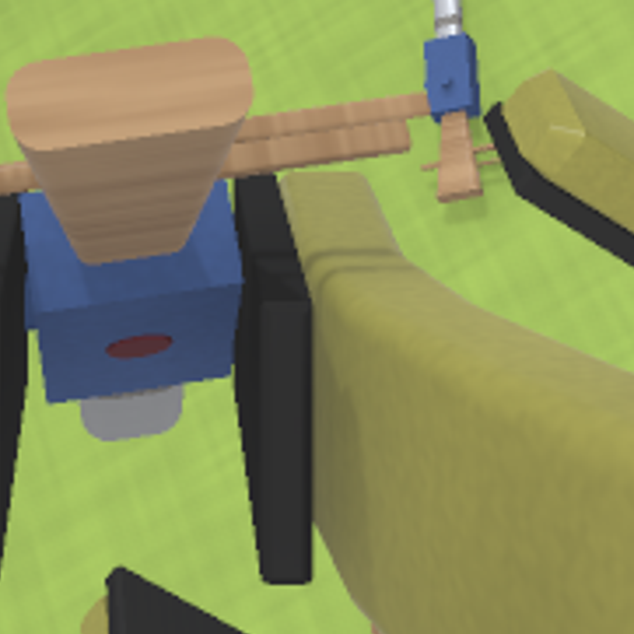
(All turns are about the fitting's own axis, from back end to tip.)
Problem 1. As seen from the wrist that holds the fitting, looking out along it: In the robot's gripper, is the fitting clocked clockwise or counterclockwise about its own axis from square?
counterclockwise
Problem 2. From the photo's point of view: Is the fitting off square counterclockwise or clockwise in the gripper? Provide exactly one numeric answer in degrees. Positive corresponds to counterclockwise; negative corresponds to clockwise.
8
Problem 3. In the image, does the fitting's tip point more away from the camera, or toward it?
away
